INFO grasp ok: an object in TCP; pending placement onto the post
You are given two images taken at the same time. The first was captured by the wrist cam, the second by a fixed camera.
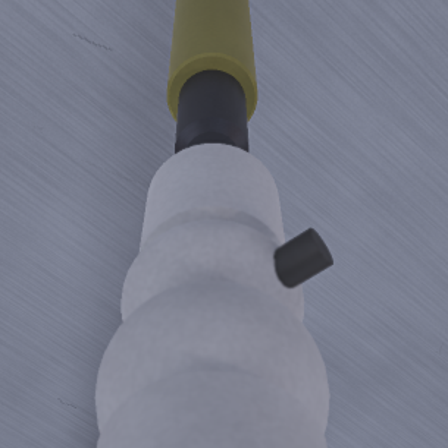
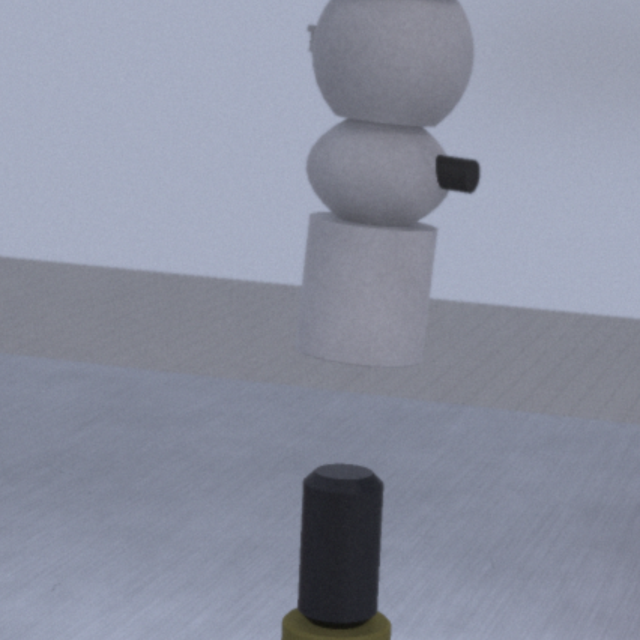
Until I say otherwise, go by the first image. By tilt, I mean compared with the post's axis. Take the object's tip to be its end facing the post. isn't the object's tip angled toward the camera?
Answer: no
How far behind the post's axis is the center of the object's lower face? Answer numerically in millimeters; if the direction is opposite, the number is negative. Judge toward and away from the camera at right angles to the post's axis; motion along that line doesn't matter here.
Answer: -2
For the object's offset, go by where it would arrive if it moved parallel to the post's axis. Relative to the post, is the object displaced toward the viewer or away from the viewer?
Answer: Toward the viewer
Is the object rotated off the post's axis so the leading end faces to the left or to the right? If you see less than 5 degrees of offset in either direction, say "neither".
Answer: neither
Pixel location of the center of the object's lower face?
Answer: x=213, y=204
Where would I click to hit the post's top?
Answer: x=212, y=156
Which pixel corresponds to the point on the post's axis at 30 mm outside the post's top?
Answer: x=211, y=246
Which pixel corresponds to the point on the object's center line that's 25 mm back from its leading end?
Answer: x=212, y=284
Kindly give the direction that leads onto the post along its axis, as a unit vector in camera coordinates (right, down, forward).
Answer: [0.00, -0.61, 0.79]
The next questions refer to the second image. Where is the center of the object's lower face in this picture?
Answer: x=358, y=354
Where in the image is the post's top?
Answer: x=344, y=471
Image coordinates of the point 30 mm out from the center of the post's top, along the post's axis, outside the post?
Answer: x=352, y=295
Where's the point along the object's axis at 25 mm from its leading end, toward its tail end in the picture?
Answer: x=375, y=206
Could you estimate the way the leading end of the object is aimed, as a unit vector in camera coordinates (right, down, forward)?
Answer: [-0.11, 0.99, 0.12]
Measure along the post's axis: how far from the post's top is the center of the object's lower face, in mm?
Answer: 20 mm
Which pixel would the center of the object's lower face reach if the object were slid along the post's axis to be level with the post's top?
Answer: x=352, y=471
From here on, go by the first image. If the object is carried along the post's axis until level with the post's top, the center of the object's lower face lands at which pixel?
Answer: x=213, y=148
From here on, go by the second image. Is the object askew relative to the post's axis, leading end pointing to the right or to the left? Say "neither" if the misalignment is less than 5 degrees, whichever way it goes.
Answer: neither
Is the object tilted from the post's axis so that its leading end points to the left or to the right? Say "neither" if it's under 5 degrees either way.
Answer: neither
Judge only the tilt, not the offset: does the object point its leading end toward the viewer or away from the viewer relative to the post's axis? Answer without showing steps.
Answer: Toward
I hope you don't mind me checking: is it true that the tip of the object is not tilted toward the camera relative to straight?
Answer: No
